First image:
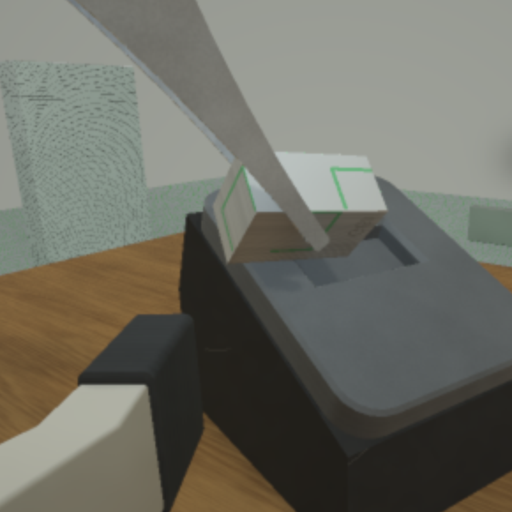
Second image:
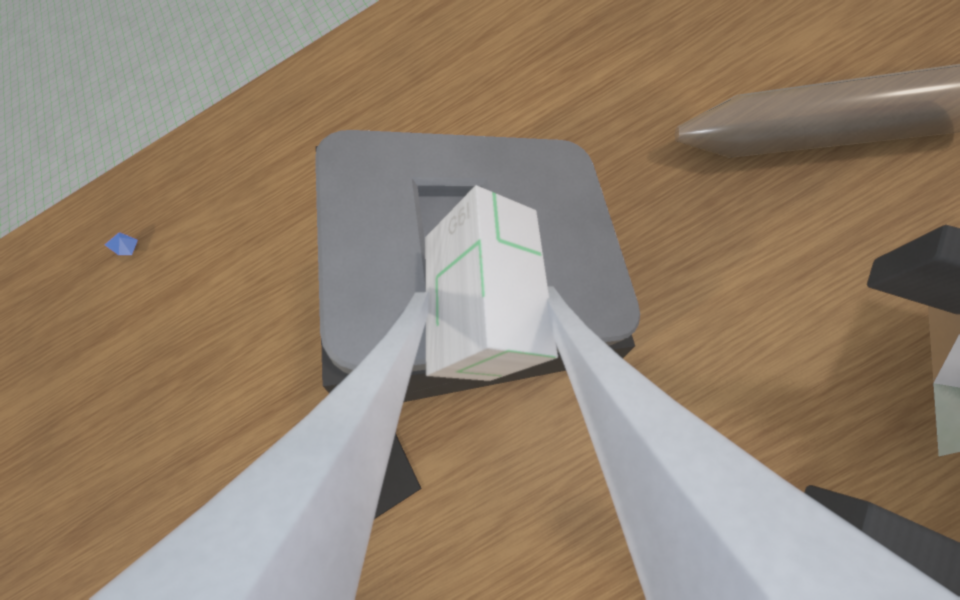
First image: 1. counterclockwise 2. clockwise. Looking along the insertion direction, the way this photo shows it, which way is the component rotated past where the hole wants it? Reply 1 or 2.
2
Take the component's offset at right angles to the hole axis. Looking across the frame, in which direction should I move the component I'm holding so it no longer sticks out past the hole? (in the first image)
To the right.
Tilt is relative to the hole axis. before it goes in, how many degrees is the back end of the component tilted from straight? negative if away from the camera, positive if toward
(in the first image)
+17°
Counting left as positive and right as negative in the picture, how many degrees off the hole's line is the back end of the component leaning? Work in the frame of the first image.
-14°
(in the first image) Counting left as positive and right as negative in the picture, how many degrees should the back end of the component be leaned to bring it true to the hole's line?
14°
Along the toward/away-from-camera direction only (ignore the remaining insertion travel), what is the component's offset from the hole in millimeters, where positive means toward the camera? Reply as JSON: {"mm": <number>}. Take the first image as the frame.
{"mm": 12.7}
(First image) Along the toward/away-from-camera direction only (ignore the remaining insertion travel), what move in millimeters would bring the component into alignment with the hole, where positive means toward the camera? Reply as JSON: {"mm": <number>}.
{"mm": -12.7}
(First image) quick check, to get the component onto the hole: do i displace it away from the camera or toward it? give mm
away from the camera, 12.7 mm
